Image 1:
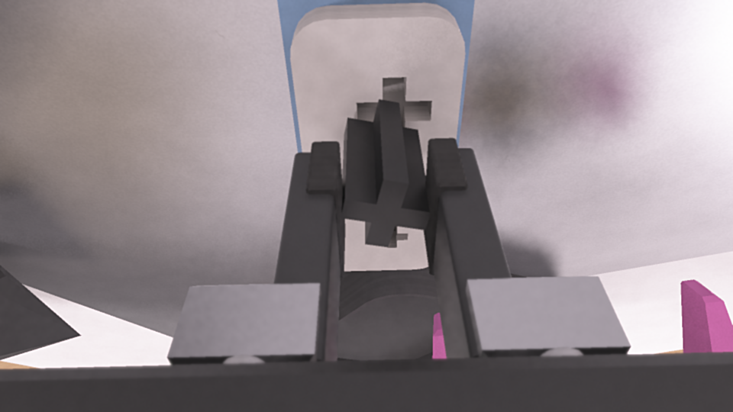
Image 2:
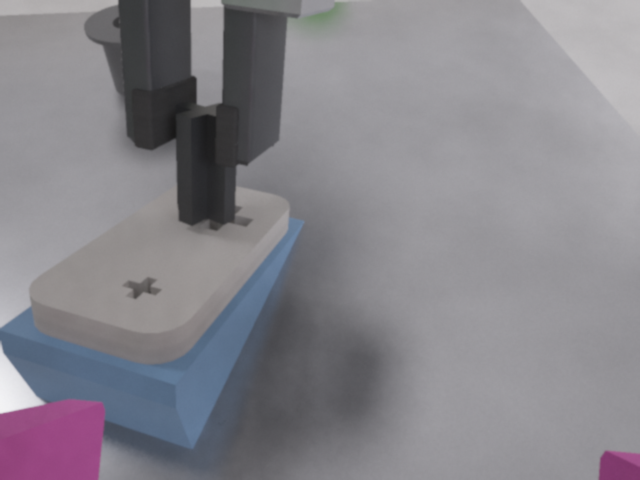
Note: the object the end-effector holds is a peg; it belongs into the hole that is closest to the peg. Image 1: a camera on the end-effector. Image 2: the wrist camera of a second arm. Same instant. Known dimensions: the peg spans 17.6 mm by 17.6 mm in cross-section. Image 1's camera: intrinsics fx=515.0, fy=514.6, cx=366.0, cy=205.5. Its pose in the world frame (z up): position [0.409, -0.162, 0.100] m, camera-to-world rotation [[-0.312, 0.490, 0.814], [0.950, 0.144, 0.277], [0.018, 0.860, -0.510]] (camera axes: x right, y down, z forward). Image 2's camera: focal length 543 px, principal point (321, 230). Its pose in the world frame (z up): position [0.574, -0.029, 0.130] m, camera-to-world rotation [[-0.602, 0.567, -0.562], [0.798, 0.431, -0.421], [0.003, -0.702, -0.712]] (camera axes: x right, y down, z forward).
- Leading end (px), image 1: (380, 132)
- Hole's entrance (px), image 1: (394, 111)
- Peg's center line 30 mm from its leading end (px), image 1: (385, 212)
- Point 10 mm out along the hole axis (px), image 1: (396, 134)
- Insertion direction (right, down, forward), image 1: [-0.01, -0.65, 0.76]
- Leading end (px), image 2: (205, 213)
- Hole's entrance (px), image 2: (222, 216)
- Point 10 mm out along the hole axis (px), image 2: (222, 186)
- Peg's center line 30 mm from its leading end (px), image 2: (206, 113)
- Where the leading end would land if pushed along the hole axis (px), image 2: (205, 219)
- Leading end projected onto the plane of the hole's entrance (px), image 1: (380, 127)

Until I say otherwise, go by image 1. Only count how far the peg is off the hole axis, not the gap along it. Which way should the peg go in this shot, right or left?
It should go right.

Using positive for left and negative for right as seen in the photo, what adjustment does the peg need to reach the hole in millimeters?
-3.6 mm

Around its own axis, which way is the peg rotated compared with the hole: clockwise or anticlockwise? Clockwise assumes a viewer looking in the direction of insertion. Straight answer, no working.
Clockwise

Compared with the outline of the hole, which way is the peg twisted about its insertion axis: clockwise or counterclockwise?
It's twisted clockwise.

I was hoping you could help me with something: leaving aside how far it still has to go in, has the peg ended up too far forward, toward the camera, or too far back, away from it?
back

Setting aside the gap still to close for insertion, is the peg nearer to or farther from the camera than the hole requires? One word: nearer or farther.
farther

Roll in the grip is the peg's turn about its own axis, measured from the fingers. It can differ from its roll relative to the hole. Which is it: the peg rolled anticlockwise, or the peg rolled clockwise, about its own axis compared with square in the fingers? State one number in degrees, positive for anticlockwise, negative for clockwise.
-13
